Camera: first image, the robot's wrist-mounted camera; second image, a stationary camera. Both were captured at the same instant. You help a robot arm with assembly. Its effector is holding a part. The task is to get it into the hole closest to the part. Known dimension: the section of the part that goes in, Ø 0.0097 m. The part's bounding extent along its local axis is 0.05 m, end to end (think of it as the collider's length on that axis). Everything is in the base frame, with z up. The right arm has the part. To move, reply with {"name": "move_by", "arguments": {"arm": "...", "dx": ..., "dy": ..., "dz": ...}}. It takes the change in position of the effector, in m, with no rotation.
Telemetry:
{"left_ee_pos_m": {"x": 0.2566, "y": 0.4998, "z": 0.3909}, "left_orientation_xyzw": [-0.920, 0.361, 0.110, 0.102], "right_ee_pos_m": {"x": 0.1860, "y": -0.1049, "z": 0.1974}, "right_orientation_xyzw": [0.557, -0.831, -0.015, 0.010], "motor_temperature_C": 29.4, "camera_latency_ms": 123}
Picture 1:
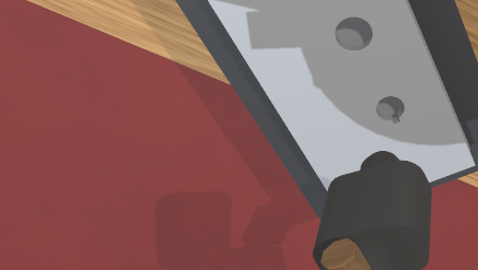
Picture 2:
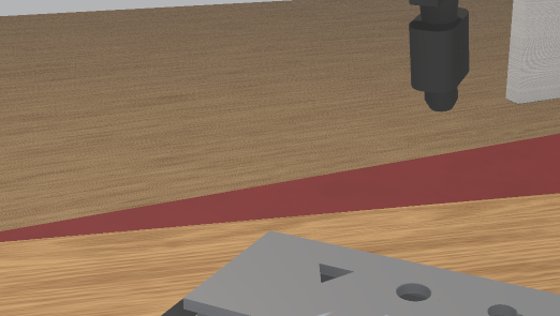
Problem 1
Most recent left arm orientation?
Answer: [-0.920, 0.361, 0.110, 0.102]

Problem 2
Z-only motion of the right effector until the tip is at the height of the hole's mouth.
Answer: {"name": "move_by", "arguments": {"arm": "right", "dx": 0.0000, "dy": 0.0000, "dz": -0.0600}}

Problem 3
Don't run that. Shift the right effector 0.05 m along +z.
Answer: {"name": "move_by", "arguments": {"arm": "right", "dx": 0.0000, "dy": 0.0000, "dz": 0.0500}}
